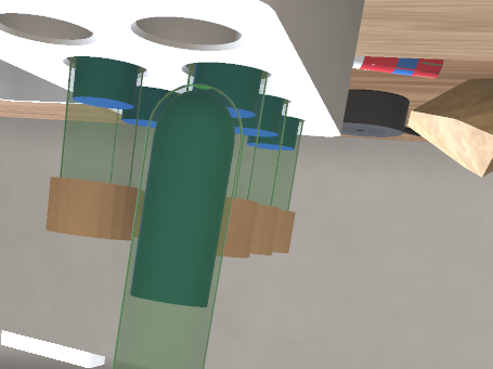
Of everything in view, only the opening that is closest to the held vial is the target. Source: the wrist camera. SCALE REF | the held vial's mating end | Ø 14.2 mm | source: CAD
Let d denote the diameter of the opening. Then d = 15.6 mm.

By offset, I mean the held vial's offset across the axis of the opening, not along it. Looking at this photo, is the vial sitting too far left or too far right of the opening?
It's sitting too far right.
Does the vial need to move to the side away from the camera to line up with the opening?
Yes
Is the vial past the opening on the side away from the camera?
No
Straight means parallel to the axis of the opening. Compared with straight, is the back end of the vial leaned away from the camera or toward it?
Toward the camera
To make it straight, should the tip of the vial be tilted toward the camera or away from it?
The tip should be tilted 4° toward the camera.
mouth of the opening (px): (188, 35)
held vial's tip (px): (202, 86)
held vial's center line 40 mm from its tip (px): (160, 352)
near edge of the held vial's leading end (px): (202, 84)
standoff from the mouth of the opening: 7.0 mm
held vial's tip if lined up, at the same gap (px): (181, 85)
